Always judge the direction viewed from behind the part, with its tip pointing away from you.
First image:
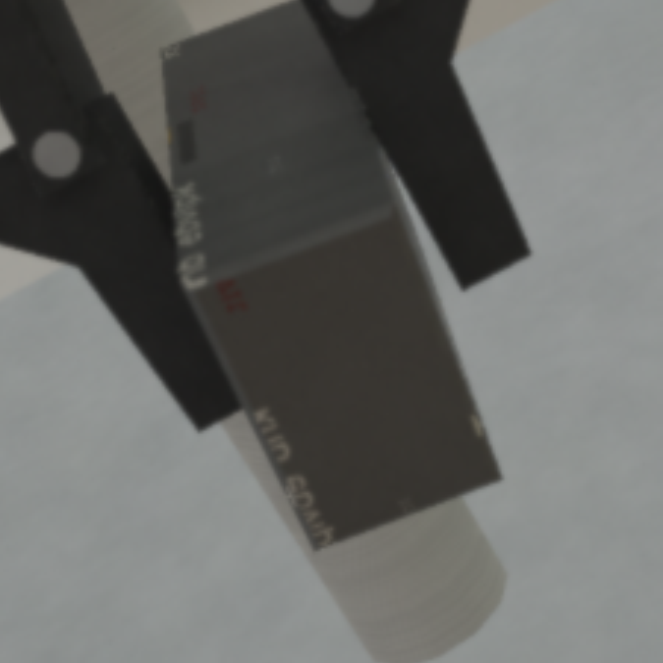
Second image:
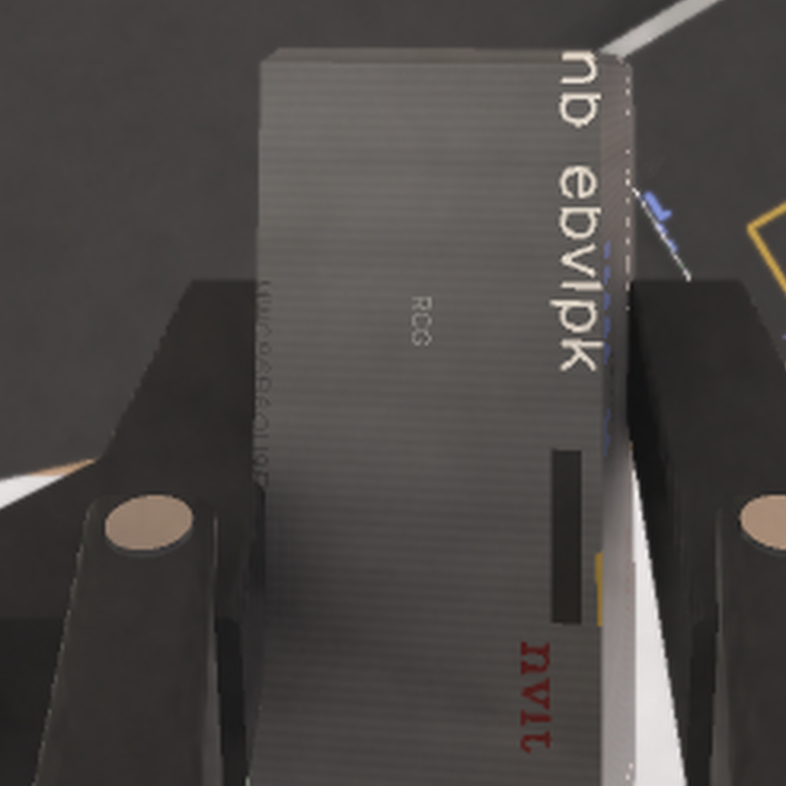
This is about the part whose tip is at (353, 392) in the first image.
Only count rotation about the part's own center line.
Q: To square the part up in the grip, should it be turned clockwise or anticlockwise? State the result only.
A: Clockwise
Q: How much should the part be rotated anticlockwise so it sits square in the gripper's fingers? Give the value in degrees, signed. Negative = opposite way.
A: -8.7
